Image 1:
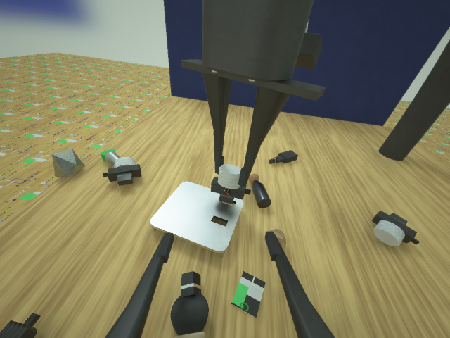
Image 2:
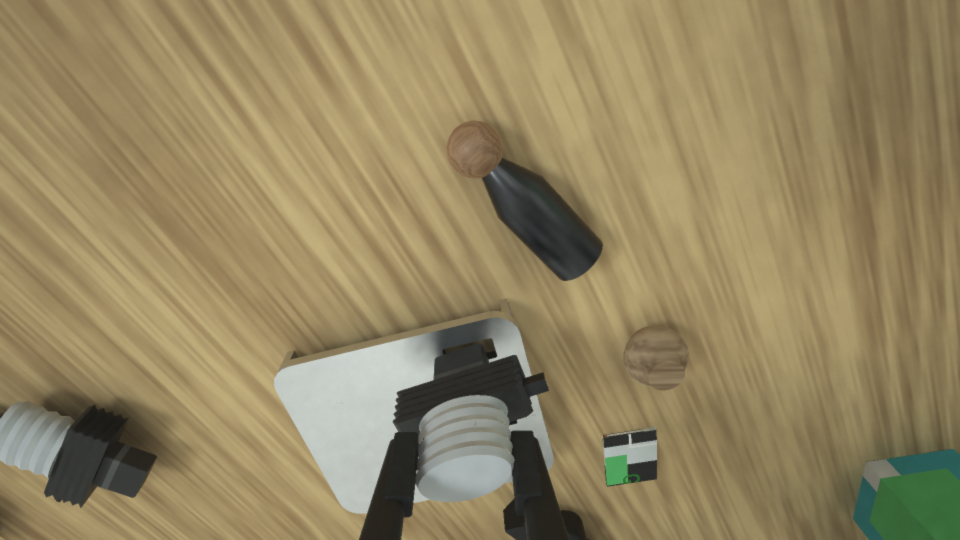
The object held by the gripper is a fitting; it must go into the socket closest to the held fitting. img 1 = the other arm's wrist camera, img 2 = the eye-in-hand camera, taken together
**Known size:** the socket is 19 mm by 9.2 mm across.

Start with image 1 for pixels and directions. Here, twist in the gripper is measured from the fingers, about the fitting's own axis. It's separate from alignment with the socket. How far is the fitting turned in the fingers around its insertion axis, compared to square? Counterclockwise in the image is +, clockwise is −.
20°
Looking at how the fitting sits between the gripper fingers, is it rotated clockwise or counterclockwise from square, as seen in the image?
Counterclockwise
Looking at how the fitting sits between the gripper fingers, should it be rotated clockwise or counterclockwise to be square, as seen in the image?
Clockwise
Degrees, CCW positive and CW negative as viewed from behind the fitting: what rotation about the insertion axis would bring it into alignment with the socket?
-5°
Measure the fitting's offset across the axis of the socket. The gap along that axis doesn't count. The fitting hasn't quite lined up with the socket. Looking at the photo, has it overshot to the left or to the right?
It has overshot to the left.
